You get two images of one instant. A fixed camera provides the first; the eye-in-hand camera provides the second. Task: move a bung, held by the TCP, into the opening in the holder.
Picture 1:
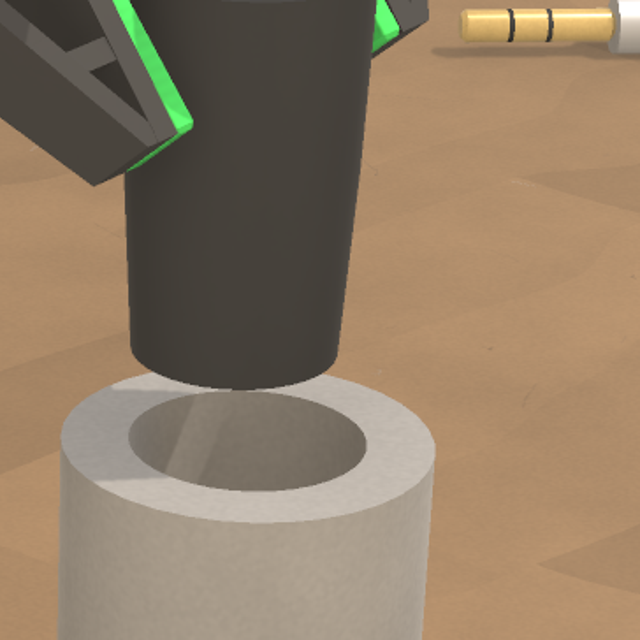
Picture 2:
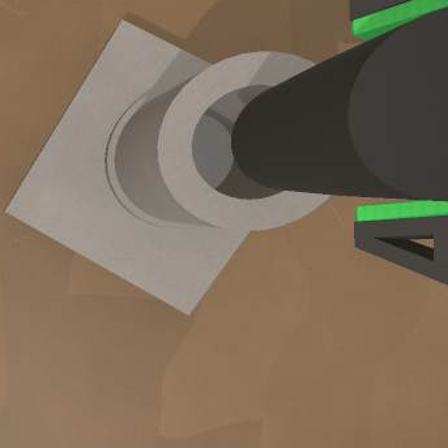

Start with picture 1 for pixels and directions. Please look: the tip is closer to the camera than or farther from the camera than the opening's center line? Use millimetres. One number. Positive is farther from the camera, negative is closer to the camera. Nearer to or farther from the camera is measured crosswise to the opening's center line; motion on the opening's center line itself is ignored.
2

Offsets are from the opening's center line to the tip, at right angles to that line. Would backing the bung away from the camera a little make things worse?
Yes

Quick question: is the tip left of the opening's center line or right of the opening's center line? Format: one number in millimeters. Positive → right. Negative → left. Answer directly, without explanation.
-2

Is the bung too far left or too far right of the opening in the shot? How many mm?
Left, 2 mm

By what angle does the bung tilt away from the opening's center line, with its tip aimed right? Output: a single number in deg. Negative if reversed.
-0.1
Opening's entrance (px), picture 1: (247, 439)
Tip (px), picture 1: (233, 347)
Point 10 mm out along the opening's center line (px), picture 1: (251, 348)
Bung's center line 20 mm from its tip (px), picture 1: (241, 160)
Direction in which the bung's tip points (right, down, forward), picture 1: [-0.01, 0.91, 0.42]
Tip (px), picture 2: (290, 137)
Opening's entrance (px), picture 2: (253, 142)
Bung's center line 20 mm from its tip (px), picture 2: (357, 124)
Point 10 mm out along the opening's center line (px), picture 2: (278, 138)
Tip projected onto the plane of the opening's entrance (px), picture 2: (266, 141)
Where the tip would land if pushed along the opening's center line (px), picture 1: (230, 431)
